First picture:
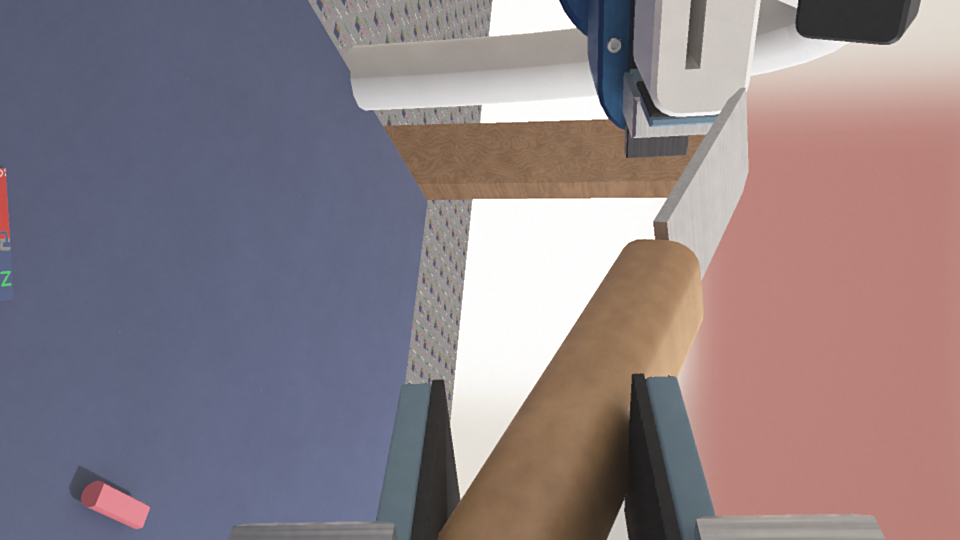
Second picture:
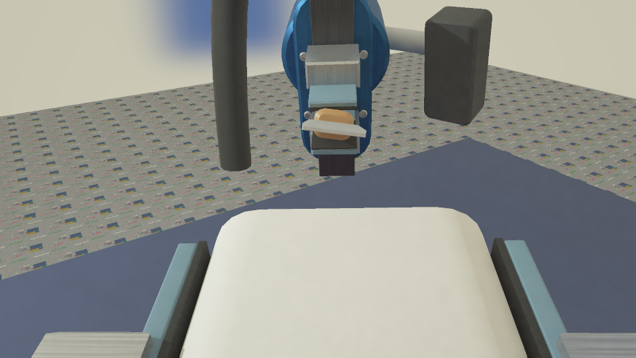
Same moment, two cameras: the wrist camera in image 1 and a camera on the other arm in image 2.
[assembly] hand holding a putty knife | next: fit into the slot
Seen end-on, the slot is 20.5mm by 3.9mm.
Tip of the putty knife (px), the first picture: (744, 130)
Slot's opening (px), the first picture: (696, 29)
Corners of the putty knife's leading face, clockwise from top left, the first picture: (740, 87), (746, 87), (748, 170), (743, 170)
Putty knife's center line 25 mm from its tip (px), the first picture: (712, 190)
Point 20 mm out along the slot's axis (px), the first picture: (714, 53)
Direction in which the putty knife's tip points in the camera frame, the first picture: [0.47, -0.54, 0.70]
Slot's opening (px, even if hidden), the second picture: (357, 271)
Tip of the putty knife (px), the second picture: (334, 131)
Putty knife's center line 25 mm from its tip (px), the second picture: (333, 127)
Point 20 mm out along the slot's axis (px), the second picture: (354, 202)
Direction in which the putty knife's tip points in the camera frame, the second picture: [-0.03, 0.15, -0.99]
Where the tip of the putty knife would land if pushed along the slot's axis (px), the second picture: (330, 277)
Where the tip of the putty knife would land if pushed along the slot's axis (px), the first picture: (688, 48)

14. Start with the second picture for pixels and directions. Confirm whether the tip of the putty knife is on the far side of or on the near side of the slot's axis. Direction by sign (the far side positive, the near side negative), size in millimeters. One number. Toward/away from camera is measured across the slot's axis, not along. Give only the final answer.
1.6

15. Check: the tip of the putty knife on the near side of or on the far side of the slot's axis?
Far side

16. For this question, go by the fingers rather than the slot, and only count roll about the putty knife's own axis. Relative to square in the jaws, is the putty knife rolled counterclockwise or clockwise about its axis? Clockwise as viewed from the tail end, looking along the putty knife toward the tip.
Counterclockwise

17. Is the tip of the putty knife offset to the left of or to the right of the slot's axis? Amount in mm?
Left, 4.7 mm

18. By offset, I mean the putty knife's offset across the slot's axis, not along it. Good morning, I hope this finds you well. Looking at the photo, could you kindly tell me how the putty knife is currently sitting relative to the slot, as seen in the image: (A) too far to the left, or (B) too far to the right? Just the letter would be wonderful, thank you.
A

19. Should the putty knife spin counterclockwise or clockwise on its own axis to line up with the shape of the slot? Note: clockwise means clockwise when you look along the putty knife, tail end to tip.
Clockwise

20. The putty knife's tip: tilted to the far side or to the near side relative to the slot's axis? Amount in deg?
Near side, 26°

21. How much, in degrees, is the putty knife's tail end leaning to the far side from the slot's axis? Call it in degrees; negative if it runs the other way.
26

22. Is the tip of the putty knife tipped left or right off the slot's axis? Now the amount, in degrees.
Right, 1°
